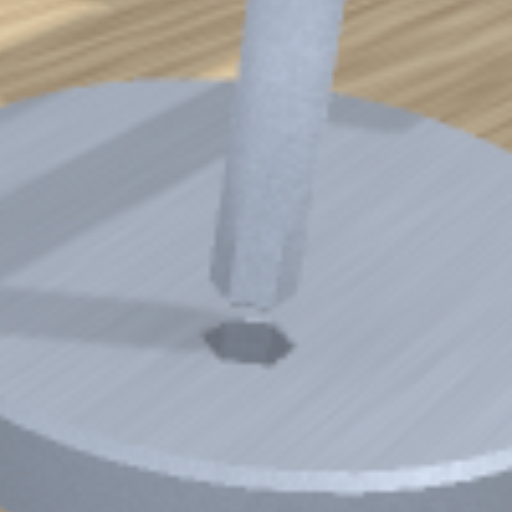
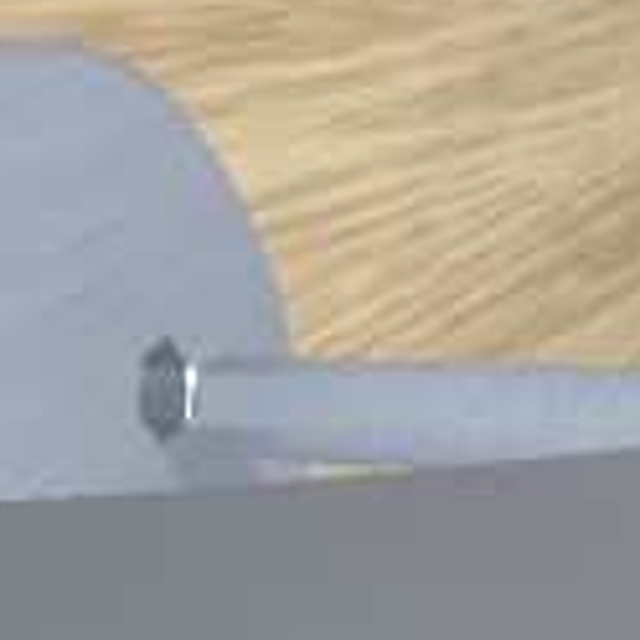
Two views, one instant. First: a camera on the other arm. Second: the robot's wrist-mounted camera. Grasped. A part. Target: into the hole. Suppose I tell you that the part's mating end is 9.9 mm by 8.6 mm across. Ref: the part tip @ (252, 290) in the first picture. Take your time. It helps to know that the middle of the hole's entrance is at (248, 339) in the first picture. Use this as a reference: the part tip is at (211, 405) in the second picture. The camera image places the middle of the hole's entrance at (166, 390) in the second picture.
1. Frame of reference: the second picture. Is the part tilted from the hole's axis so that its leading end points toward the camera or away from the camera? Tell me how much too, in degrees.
2° away
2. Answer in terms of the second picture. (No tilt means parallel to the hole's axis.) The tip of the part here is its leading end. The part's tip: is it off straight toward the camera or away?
Away, by 2°.
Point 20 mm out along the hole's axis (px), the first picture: (266, 181)
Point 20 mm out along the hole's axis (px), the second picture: (341, 403)
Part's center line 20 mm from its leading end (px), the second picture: (390, 414)
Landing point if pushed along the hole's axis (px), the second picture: (163, 401)
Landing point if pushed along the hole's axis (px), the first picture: (246, 334)
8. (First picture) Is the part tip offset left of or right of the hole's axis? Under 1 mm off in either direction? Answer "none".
none
